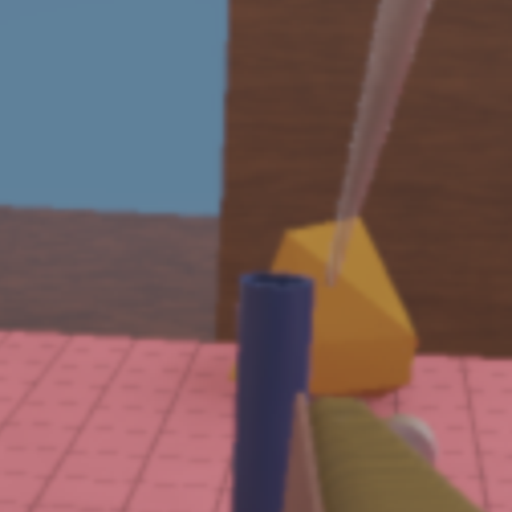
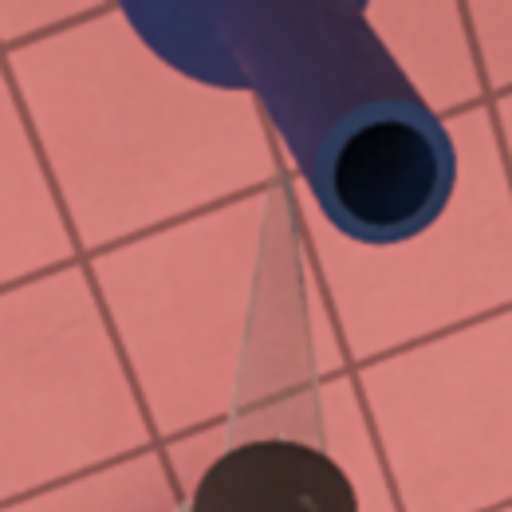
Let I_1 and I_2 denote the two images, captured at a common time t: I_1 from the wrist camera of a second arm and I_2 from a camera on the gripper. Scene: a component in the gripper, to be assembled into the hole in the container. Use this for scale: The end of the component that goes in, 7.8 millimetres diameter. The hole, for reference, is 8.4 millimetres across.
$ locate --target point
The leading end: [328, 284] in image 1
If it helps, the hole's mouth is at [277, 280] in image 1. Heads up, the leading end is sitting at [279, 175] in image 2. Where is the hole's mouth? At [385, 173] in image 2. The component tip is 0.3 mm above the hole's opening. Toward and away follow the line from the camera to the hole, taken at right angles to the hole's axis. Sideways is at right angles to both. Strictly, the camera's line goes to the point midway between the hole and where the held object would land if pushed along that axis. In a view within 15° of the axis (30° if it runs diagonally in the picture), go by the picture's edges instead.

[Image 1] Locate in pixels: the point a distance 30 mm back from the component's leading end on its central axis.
[383, 84]

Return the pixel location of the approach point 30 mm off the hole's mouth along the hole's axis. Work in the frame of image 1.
[288, 77]

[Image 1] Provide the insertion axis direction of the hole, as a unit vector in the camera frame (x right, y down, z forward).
[-0.03, 0.94, 0.34]

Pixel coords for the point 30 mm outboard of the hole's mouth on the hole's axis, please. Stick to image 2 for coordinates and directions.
[475, 316]

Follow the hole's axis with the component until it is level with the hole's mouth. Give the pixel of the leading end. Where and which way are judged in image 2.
[279, 174]

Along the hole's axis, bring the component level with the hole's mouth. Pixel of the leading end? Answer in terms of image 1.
[328, 286]

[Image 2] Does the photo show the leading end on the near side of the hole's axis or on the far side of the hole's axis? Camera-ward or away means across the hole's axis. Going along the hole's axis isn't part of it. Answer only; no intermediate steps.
near side

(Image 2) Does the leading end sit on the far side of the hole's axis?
no

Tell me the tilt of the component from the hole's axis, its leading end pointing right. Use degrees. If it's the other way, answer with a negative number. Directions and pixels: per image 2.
12

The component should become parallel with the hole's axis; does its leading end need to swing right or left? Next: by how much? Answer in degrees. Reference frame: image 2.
left, 12°

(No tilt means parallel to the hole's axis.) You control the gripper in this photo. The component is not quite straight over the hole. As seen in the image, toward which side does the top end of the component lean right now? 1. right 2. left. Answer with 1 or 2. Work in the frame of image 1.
1
